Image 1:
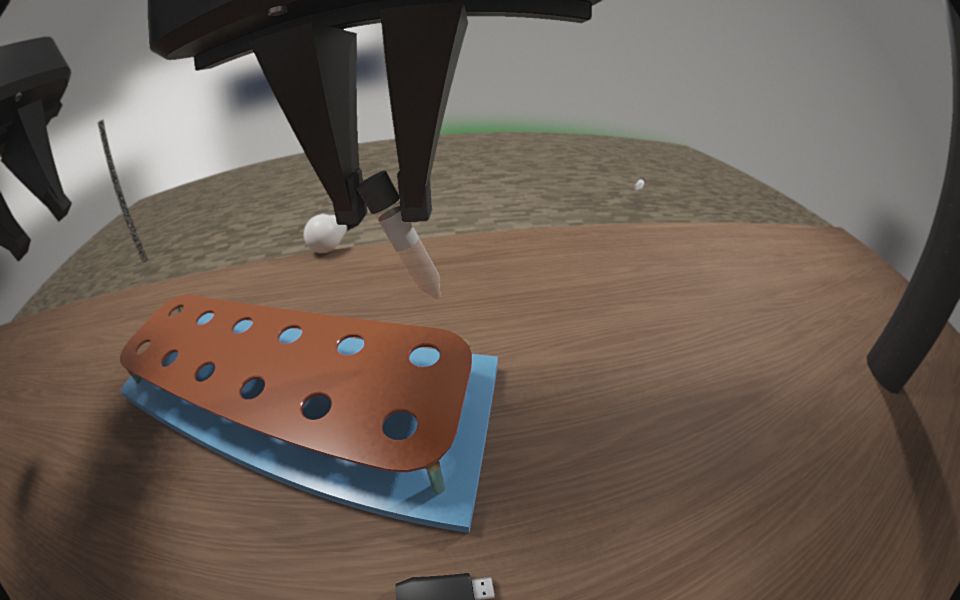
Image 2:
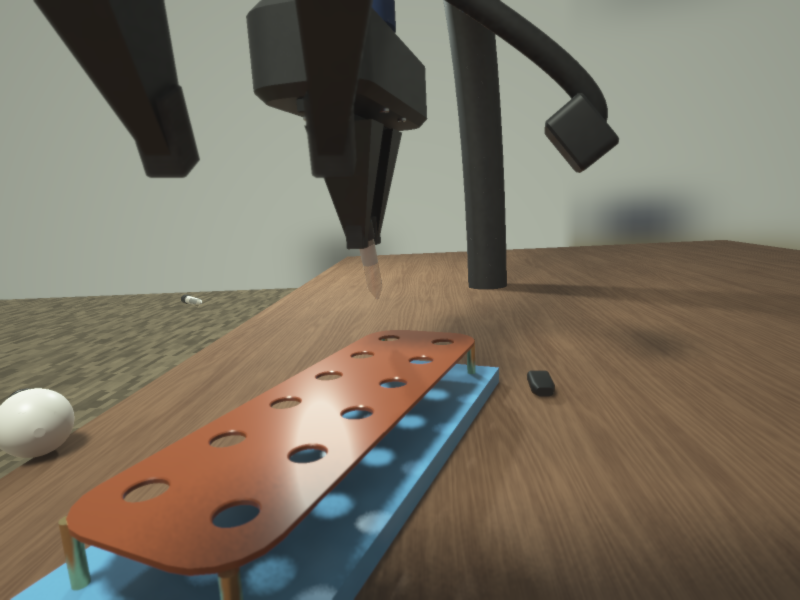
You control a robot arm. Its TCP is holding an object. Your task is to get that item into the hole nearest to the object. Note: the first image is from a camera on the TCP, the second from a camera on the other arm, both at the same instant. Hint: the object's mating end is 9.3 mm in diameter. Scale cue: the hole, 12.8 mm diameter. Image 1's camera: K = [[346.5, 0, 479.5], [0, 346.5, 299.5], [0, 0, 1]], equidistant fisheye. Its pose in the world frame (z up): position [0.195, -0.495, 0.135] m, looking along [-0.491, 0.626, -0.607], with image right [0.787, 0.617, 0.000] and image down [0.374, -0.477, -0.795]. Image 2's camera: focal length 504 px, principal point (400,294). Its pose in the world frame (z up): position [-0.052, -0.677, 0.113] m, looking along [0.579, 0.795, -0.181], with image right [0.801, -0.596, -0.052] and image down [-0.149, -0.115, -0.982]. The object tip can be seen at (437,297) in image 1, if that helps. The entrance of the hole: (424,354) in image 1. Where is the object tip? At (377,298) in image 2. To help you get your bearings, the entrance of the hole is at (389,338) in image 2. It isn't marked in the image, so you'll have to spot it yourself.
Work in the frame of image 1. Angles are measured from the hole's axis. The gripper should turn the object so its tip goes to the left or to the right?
So the tip goes to the left.
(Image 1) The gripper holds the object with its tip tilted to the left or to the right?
The tip is tilted to the right.
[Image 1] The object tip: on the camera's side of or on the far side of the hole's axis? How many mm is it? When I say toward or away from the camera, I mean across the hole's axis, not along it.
Far side, 6.7 mm
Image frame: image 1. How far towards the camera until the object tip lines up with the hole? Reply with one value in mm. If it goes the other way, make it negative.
6.7
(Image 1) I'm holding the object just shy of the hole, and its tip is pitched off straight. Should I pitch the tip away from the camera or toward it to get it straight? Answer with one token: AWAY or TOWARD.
AWAY
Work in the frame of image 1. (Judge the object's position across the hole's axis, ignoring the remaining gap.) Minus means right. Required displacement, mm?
8.1 mm
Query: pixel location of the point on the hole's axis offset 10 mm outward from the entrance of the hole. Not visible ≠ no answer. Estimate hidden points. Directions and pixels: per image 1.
(421,336)
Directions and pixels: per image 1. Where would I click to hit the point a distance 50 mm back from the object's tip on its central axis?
(373,182)
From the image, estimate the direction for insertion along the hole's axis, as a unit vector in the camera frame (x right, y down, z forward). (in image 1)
[0.00, 0.79, 0.61]
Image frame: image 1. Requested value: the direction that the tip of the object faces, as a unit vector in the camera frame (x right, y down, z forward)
[0.37, 0.74, 0.56]
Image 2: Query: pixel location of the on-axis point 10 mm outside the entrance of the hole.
(388,322)
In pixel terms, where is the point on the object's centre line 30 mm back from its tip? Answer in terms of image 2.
(368,255)
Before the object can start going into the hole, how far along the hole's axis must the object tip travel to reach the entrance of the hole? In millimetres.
23.3 mm
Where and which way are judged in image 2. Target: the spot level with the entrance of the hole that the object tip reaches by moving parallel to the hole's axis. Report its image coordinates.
(379,334)
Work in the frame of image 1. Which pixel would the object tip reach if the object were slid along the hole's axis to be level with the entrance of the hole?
(441,340)
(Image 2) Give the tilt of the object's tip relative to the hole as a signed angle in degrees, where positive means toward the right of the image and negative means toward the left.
+7°
